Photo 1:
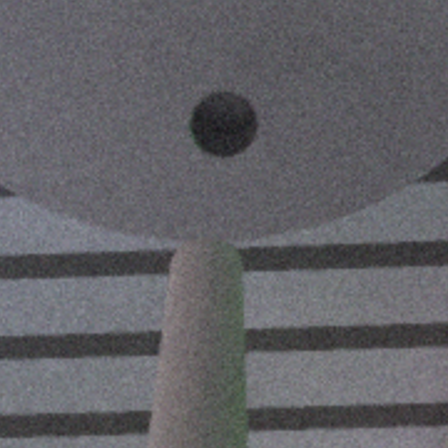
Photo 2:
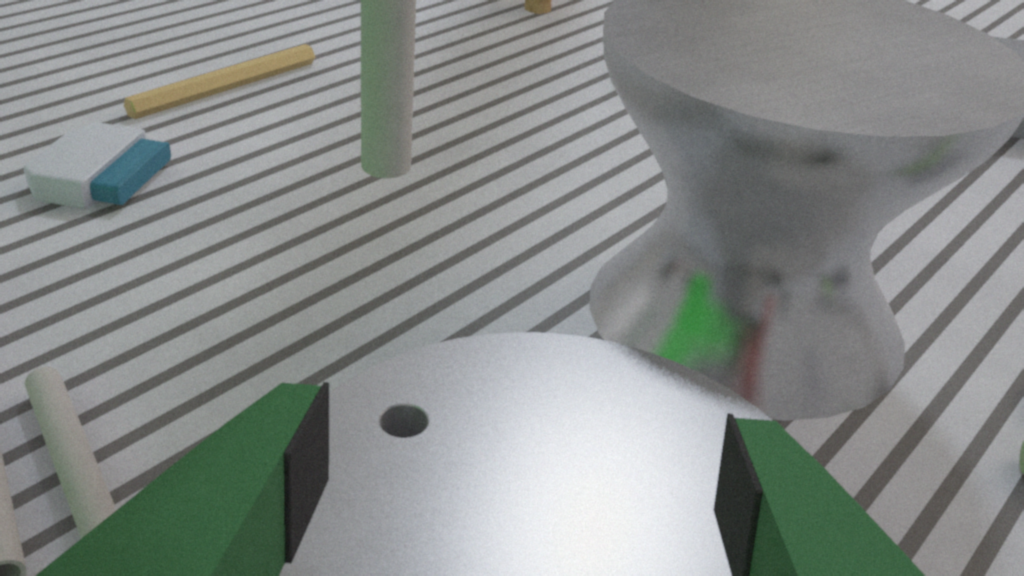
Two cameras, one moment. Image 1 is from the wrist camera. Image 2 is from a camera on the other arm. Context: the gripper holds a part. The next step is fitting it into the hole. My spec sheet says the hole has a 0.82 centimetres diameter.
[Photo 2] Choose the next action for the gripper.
Swing the part's back end 2 degrees away from the camera, pivoting on its tip. Shift the part 2.9 mm right and 4.8 mm toward the camera. Then push it straight in.
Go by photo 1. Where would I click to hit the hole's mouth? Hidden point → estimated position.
(224, 125)
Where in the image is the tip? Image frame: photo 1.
(206, 271)
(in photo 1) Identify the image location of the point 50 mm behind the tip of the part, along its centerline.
(199, 424)
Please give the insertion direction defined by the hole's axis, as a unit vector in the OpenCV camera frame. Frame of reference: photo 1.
[0.05, -0.31, 0.95]
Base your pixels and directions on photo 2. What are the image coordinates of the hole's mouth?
(404, 420)
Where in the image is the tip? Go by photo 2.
(386, 165)
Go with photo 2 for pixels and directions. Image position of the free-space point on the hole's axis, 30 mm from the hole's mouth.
(405, 275)
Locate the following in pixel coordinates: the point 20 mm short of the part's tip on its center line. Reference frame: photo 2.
(387, 37)
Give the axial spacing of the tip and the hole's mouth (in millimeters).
46.4 mm
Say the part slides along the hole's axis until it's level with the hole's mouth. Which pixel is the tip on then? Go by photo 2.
(387, 401)
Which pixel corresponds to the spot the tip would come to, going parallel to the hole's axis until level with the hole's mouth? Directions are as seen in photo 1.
(216, 169)
